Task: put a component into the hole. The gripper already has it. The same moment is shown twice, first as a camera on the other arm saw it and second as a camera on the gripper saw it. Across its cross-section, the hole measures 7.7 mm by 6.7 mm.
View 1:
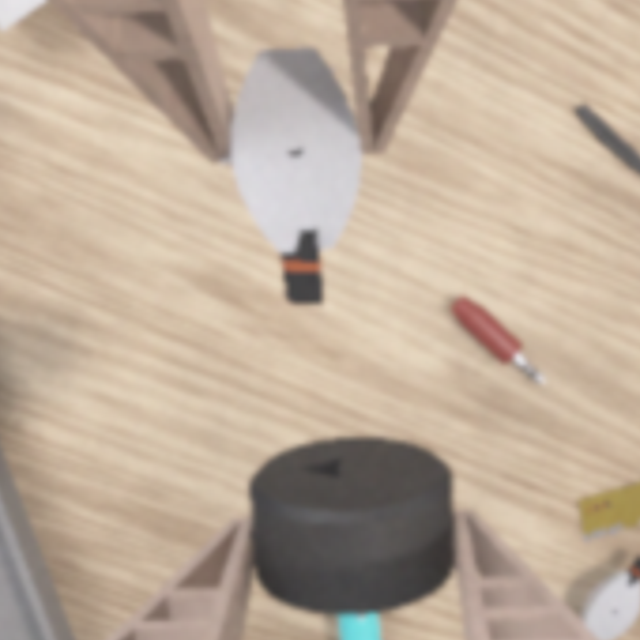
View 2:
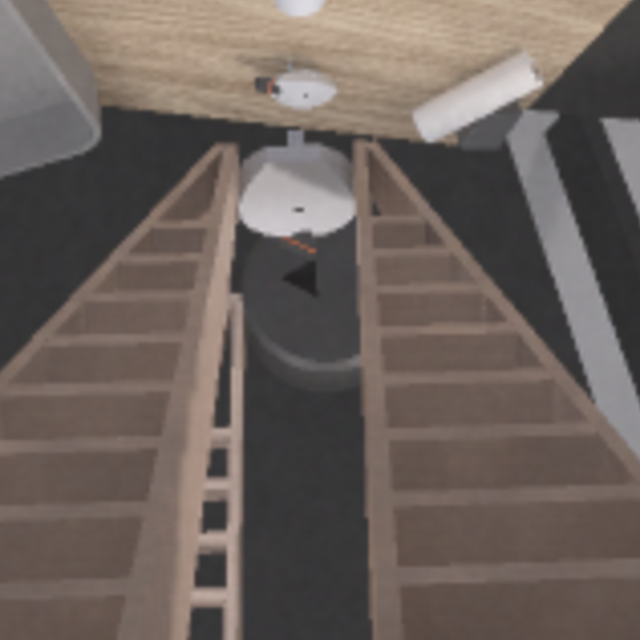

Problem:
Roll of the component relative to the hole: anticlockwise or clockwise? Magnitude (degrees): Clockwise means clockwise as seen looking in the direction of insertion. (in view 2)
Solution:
Hard to tell from this view: probably between 13° clockwise and 16° anticlockwise. I'd look again from closer, or from another side.
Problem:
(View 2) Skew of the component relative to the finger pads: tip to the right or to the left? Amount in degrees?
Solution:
0°
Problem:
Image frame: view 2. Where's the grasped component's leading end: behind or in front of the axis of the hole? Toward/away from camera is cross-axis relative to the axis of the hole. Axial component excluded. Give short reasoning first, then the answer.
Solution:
View 2: tip at (302, 246), hole at (304, 277)
View 1: tip at (311, 302), hole at (325, 468)
Let g be the gap along the axis, d the offset away from view 2's camera, and s the offset to the right in view 2
s ≈ -0.3 mm
In view 2 it looks 4.9 mm out along the axis: 0.33 g + 0.95 d = 4.9
In view 1 it looks 23.2 mm out along the axis: 0.92 g + 0.39 d - 0.03 s = 23.2
Solving: g = 27.0 mm, d = -4.2 mm
=> In front
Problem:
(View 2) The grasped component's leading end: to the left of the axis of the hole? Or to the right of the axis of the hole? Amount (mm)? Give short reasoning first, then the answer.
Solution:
Tip at (302, 246), hole at (304, 277)
Gap along the axis ≈ 26.9 mm
Pushed straight in, it lands at (303, 299)
Its miss has a component of 1.7 px to the left
Scale that way ≈ 5.54 px/mm
Offset = 1.7 / 5.54 = 0.3 mm
=> Left, 0.3 mm
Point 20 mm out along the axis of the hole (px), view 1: (317, 341)
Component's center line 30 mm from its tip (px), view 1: (290, 75)
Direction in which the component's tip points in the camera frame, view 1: [0.05, 0.93, 0.36]
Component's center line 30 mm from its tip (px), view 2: (294, 163)
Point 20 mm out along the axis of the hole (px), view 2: (304, 237)
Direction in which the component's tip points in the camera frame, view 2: [-0.02, 0.48, 0.88]
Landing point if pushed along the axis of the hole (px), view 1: (321, 478)
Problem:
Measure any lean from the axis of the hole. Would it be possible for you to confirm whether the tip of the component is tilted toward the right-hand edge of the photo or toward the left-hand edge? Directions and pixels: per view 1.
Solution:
It is tilted toward the right-hand edge.
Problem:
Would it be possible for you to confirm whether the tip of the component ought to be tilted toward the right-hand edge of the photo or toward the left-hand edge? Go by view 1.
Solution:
It ought to be tilted toward the left-hand edge.
